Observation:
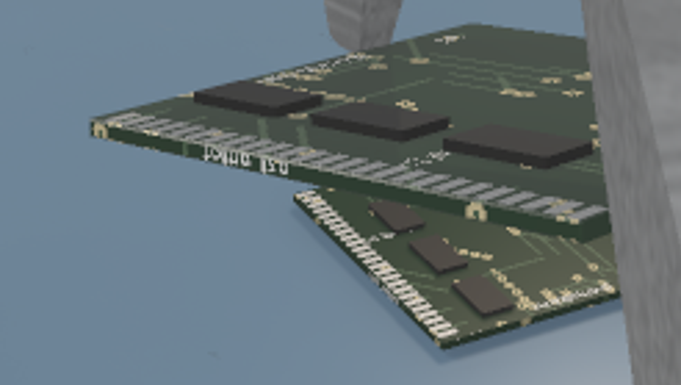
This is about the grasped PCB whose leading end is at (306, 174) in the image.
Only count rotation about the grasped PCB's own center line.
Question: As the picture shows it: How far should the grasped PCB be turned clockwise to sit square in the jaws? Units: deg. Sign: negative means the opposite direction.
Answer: 13.8
